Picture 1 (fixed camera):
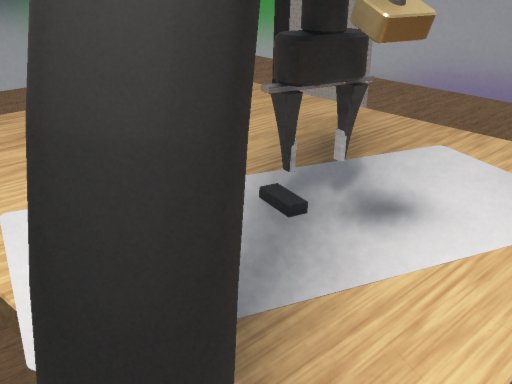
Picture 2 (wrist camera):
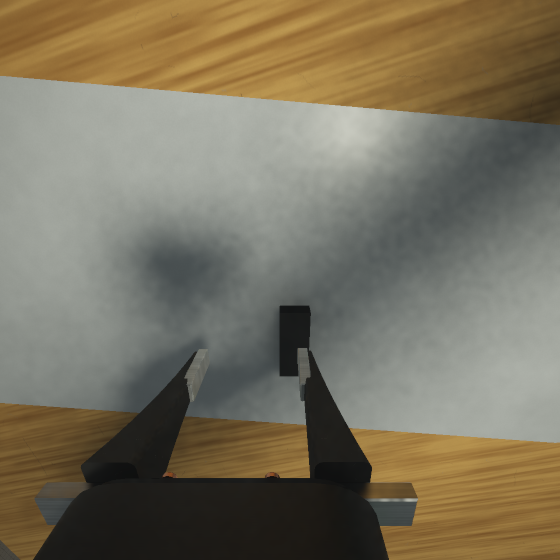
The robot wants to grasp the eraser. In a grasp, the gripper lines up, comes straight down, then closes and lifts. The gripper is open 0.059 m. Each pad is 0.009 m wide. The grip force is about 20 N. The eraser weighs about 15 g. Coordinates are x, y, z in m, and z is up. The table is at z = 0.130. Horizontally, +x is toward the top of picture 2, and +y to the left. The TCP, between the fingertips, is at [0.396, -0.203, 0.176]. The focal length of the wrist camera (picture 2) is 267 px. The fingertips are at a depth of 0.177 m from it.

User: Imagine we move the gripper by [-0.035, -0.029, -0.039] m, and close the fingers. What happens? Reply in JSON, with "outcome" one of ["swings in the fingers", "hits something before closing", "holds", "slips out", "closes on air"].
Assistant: {"outcome": "holds"}
